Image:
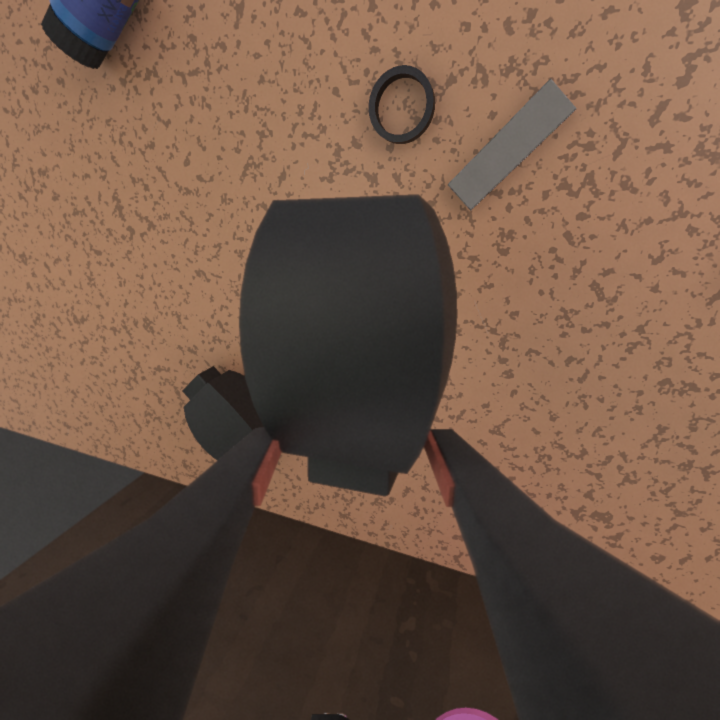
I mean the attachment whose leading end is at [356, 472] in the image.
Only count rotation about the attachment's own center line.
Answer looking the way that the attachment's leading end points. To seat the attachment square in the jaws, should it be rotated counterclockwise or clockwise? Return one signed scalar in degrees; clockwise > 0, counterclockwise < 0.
-18.4
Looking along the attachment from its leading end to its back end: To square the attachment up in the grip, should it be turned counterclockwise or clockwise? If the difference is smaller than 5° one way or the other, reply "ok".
clockwise
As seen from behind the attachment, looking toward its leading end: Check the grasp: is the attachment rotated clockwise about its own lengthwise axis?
yes
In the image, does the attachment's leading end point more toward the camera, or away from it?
away
